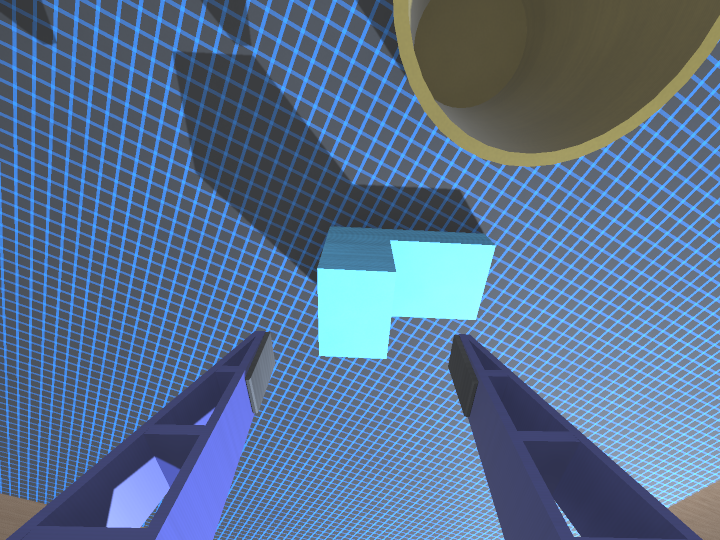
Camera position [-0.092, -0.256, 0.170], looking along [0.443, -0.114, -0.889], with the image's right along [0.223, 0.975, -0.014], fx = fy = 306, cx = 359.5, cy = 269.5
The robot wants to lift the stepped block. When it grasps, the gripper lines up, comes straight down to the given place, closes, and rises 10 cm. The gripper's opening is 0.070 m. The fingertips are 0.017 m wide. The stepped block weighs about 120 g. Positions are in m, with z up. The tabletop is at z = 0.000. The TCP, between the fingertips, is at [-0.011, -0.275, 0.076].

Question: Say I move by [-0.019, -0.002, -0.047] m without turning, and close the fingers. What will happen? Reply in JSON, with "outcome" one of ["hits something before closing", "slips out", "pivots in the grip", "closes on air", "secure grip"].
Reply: {"outcome": "secure grip"}

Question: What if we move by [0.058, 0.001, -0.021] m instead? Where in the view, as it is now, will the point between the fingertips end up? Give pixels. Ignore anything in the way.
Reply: [388, 403]

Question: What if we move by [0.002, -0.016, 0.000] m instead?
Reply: [323, 359]

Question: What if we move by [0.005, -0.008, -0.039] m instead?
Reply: [349, 307]
